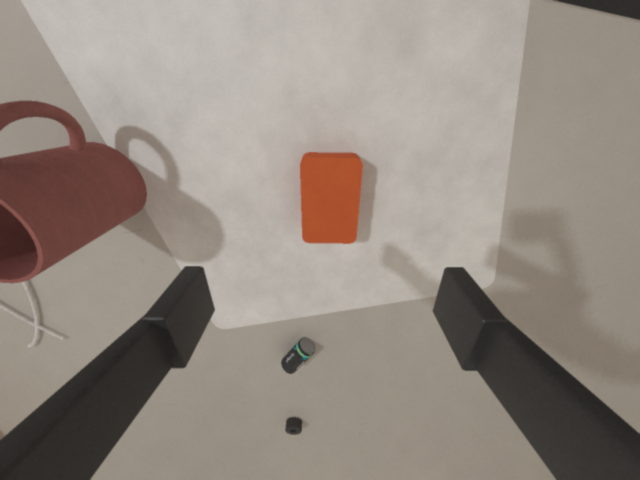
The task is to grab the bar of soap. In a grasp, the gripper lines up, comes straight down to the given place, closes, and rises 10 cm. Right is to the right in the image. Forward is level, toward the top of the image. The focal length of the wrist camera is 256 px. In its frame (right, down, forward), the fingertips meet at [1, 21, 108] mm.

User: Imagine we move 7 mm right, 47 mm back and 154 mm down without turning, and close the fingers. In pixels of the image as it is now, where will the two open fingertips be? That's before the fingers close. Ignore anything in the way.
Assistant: [283, 228] and [376, 228]

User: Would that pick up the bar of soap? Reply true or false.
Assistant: true

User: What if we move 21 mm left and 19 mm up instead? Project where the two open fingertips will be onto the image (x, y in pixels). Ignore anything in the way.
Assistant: [132, 322] and [398, 324]

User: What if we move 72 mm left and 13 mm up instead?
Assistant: [8, 310] and [258, 311]

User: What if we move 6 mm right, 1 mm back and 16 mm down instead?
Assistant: [235, 269] and [436, 270]

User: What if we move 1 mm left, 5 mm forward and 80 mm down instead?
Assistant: [252, 208] and [391, 208]

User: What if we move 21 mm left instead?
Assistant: [160, 289] and [386, 290]

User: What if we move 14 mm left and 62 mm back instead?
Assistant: [209, 378] and [386, 380]

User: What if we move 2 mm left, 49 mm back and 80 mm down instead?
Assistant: [259, 272] and [381, 272]

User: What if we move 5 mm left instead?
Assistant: [197, 289] and [425, 290]
